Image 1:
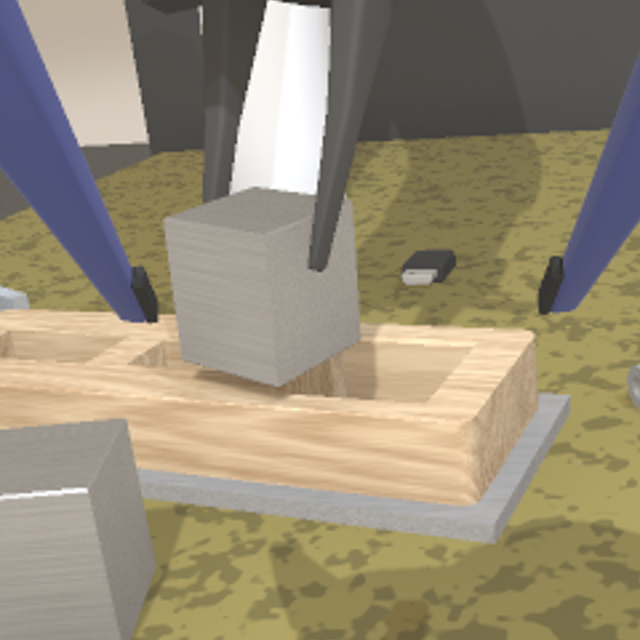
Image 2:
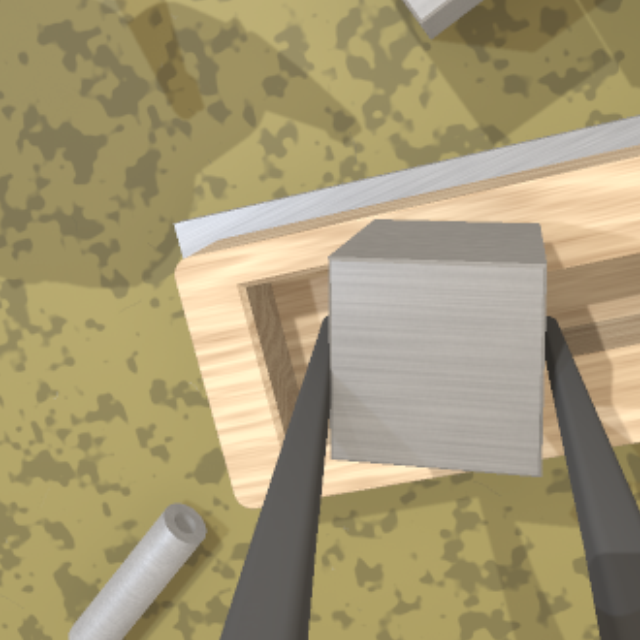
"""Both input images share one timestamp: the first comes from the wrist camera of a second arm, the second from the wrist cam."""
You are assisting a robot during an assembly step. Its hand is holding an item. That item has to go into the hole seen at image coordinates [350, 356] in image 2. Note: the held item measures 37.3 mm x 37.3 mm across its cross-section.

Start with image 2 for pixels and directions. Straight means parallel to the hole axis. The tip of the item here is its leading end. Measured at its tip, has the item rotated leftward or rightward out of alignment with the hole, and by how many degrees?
Rightward, 4°
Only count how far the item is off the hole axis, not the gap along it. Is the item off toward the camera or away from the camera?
toward the camera
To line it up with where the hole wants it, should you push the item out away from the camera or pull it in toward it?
Push out
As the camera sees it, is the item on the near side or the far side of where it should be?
the near side
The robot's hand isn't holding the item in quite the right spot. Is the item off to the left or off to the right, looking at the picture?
It's off to the right.
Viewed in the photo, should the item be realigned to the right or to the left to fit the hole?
Left
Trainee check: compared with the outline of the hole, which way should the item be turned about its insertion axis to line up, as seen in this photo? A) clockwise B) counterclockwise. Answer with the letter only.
B
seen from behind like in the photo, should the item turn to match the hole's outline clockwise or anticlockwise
anticlockwise
